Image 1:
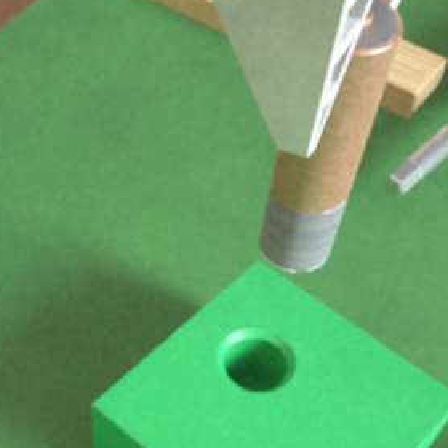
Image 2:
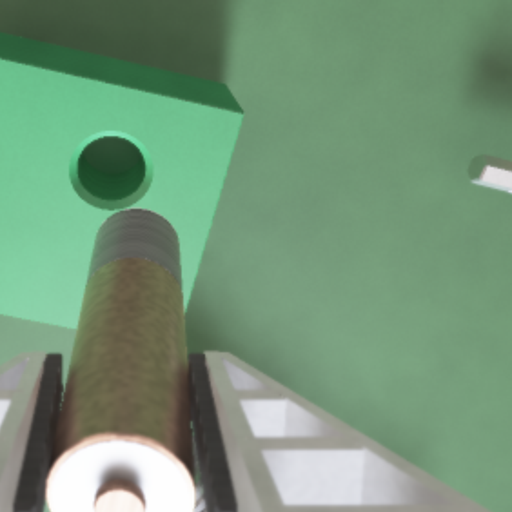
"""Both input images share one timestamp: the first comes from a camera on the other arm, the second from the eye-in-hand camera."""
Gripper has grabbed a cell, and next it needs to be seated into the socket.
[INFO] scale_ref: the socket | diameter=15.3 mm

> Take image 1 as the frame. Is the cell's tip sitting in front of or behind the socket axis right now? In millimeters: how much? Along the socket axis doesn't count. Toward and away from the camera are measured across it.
Behind, 5 mm
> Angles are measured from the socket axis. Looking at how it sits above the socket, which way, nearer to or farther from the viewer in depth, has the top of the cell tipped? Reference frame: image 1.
Toward the viewer
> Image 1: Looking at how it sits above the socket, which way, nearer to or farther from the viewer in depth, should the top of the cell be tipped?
Away from the viewer
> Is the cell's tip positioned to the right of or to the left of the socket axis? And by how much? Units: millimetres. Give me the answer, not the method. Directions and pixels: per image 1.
Right, 1 mm
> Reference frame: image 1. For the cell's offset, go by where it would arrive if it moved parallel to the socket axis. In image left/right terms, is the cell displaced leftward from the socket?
No
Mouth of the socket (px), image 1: [256, 359]
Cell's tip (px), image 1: [293, 244]
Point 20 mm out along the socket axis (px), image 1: [270, 306]
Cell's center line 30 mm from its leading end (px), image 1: [325, 127]
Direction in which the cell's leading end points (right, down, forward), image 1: [-0.01, 0.48, 0.88]
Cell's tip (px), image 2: [137, 246]
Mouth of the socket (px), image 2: [111, 171]
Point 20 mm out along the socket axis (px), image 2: [109, 209]
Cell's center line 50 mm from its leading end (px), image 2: [120, 498]
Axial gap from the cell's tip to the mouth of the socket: 35 mm
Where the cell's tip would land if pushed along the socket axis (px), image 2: [134, 172]
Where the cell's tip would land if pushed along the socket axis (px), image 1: [266, 345]
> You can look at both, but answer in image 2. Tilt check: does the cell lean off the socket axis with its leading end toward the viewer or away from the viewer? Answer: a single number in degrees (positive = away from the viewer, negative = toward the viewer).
0
